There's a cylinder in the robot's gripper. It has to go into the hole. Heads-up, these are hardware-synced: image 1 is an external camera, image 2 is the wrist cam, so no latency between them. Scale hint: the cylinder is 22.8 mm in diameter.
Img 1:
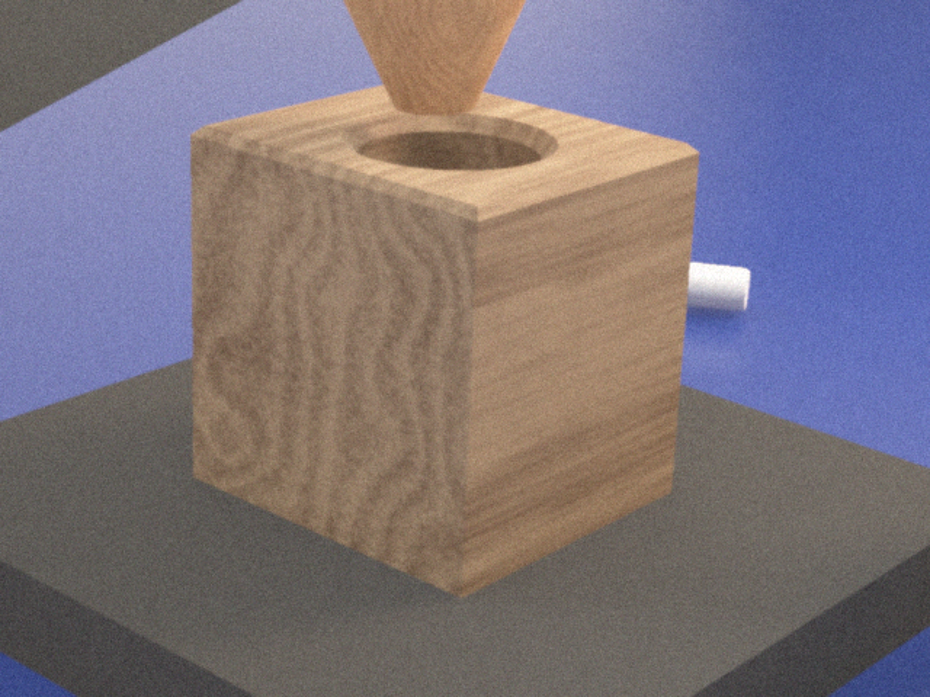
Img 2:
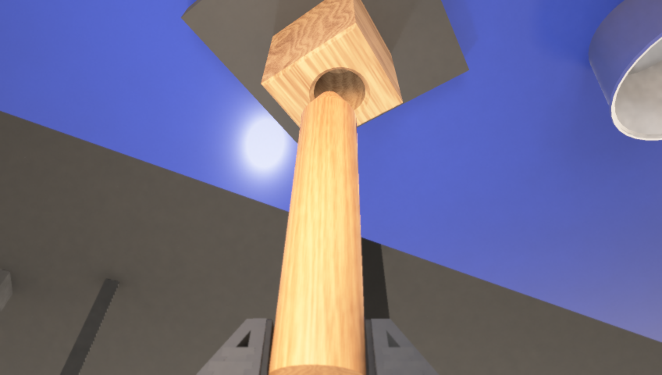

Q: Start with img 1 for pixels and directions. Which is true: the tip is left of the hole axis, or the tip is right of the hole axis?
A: left
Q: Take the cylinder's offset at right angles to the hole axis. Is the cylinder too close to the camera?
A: No.
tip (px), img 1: (434, 105)
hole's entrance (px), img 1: (449, 140)
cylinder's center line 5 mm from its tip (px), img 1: (434, 66)
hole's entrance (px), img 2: (339, 95)
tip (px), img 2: (329, 101)
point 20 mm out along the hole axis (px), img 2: (340, 122)
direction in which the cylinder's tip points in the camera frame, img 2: [0.02, -0.74, 0.67]
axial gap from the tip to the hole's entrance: 3.2 mm
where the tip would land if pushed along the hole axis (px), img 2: (329, 97)
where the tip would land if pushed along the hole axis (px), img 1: (433, 130)
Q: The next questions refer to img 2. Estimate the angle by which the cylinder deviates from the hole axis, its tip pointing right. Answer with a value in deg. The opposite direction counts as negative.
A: 1
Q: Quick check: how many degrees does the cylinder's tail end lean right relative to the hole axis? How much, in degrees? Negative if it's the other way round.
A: -1
